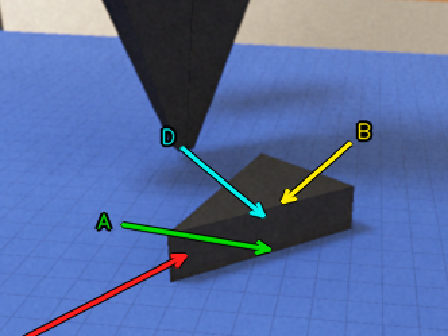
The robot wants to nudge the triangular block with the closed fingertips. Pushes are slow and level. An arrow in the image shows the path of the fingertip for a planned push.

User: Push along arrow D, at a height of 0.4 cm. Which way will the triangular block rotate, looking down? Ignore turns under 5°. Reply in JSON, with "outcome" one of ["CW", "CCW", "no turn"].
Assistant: {"outcome": "CW"}
